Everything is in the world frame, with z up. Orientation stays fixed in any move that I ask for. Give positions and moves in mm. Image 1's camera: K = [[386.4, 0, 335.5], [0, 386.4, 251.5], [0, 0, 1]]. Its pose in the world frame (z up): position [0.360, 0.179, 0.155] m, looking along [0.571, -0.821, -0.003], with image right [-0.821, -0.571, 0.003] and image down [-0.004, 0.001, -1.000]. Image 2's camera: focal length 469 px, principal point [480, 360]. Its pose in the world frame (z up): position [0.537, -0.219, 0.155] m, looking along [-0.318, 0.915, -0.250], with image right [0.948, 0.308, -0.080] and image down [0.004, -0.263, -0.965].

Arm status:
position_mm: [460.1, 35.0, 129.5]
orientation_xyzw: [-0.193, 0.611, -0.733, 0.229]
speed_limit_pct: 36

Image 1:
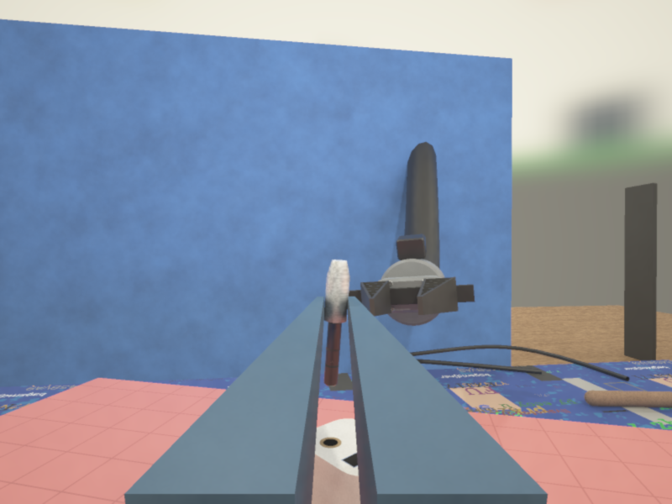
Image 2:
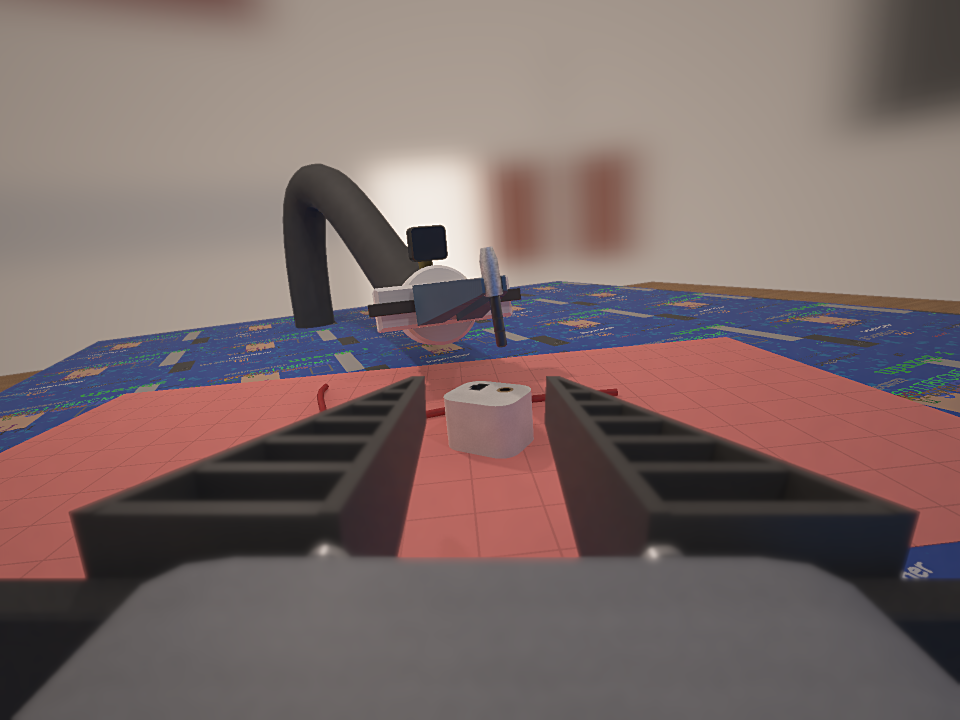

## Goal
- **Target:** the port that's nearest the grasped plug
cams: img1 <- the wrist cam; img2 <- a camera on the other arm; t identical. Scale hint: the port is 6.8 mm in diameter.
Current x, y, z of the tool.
[460.1, 35.0, 129.5]
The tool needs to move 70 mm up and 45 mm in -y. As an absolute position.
[460.1, -10.0, 199.5]
